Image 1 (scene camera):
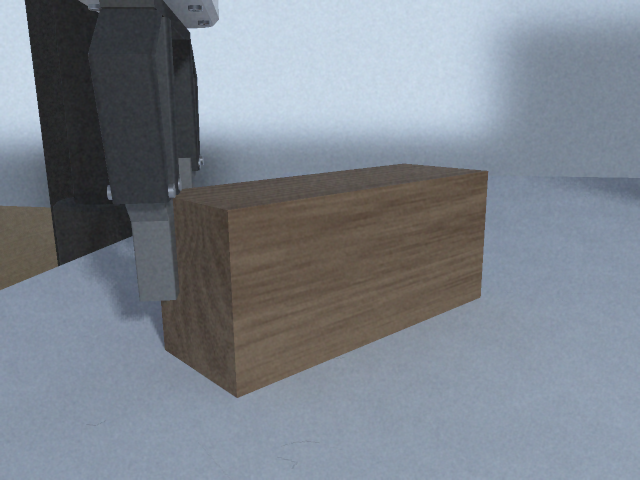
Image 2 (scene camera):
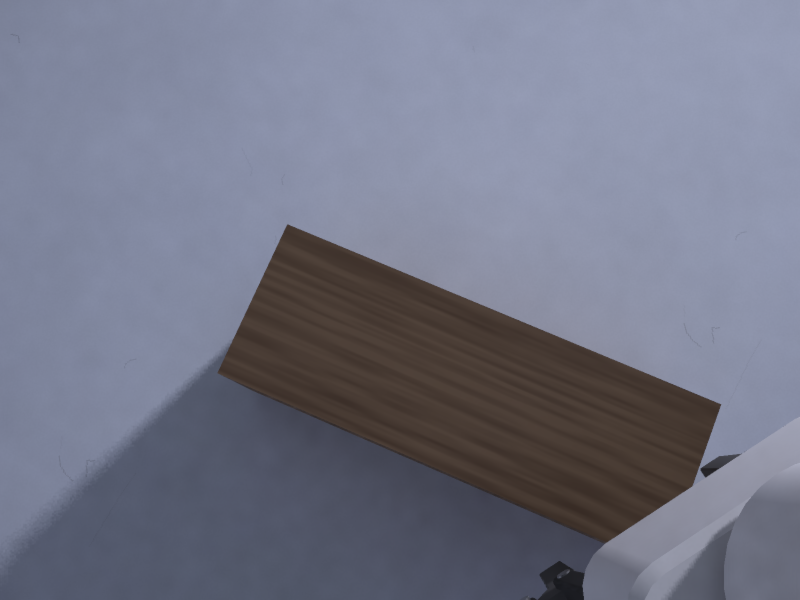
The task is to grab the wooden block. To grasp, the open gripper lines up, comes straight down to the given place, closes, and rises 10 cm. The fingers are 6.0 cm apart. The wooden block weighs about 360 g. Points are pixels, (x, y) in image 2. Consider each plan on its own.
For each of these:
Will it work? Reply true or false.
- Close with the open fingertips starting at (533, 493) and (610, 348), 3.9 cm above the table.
false
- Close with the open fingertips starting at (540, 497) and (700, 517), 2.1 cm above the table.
false
